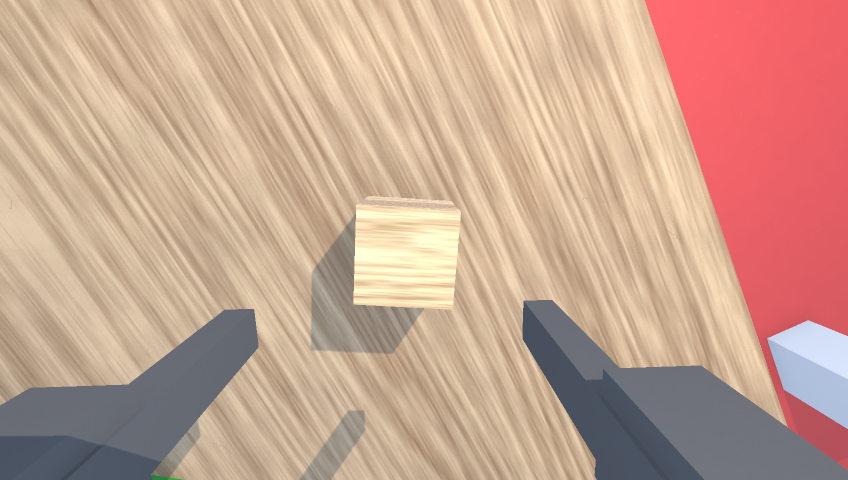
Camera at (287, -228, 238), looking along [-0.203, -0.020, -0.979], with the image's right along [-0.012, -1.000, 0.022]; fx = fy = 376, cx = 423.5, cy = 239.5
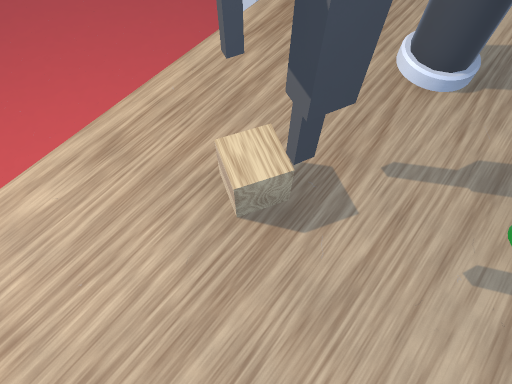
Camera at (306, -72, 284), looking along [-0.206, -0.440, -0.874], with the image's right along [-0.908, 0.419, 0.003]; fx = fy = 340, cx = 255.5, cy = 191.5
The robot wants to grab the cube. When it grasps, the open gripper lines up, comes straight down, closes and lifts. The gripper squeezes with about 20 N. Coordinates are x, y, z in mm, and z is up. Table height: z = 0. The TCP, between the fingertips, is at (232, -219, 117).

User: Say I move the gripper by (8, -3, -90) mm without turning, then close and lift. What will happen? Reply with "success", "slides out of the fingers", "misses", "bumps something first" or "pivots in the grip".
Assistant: success

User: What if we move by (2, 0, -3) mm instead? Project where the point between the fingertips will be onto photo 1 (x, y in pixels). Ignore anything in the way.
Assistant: (390, 315)

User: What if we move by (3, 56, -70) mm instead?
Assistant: (292, 263)

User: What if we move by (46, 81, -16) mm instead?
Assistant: (160, 189)

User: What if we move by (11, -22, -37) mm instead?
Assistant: (446, 263)

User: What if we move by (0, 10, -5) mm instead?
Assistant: (364, 317)

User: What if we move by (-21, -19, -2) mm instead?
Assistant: (444, 374)

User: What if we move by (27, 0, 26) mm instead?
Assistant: (381, 270)

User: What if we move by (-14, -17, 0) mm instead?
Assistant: (440, 358)
